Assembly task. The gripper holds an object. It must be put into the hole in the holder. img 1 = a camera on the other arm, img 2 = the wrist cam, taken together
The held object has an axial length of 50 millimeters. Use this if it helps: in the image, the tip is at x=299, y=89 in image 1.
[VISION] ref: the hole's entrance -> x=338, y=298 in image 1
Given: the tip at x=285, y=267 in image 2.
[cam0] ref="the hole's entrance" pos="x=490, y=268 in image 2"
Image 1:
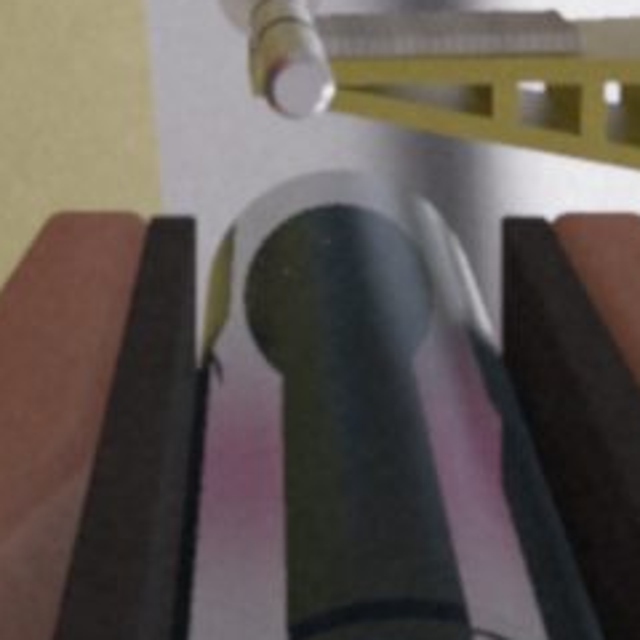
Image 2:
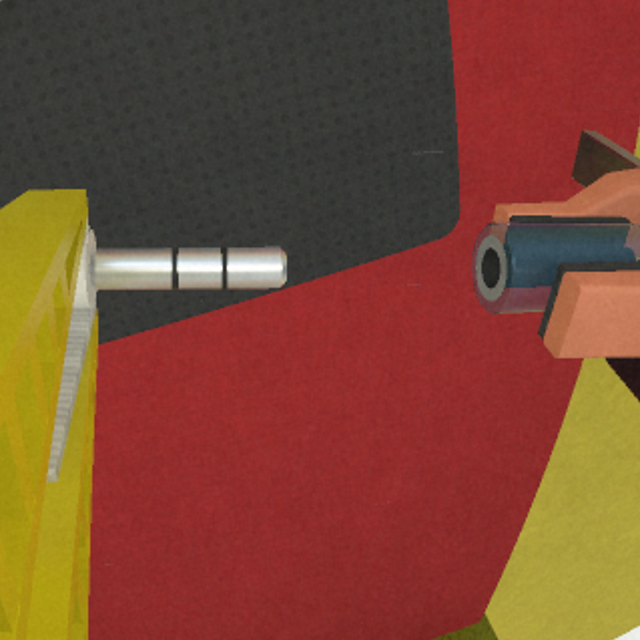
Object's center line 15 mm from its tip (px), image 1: x=282, y=32
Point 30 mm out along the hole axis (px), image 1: x=315, y=109
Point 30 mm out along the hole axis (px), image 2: x=320, y=271
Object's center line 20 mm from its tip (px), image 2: x=156, y=268
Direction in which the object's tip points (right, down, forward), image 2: [1.00, -0.01, -0.04]
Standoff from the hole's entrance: 35.3 mm
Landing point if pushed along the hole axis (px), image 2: x=488, y=264
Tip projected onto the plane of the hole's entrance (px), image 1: x=317, y=300
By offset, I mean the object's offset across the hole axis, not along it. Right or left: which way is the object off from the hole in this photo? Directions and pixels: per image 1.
It's off to the left.
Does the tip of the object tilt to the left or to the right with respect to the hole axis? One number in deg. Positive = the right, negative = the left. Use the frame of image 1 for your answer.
4
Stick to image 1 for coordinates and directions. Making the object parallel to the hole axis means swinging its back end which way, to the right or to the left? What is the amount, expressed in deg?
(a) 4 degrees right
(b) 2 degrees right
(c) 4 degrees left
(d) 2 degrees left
a
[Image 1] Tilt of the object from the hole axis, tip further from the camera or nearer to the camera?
Further
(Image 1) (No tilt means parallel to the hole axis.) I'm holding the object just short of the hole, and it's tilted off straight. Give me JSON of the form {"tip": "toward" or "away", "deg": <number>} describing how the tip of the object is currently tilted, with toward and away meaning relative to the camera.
{"tip": "away", "deg": 3}
